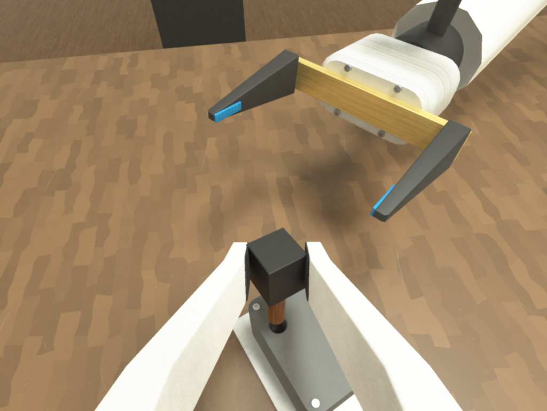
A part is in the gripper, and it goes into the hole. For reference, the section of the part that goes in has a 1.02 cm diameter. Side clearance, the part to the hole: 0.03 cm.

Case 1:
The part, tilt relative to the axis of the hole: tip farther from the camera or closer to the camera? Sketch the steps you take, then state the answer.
If it were straight, the part would be seen about 21° from end-on
It's seen about 30° from end-on
Its rear end leans 30 - 21 = 9° farther from the camera, so its tip points closer to the camera
So: Closer
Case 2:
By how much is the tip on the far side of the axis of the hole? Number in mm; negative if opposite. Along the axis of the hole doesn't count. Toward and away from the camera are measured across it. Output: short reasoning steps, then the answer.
Tip at [276, 317], hole at [278, 324]
Gap along the axis ≈ 9.9 mm
Pushed straight in, it lands at [276, 323]
Its miss has a component of 0.6 px farther from the camera
Scale that way ≈ 1.64 px/mm
Offset = 0.6 / 1.64 = 0.4 mm
So: 0.4
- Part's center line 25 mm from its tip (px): [276, 292]
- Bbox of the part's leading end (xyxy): [269, 311, 283, 323]
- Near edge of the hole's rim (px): [278, 333]
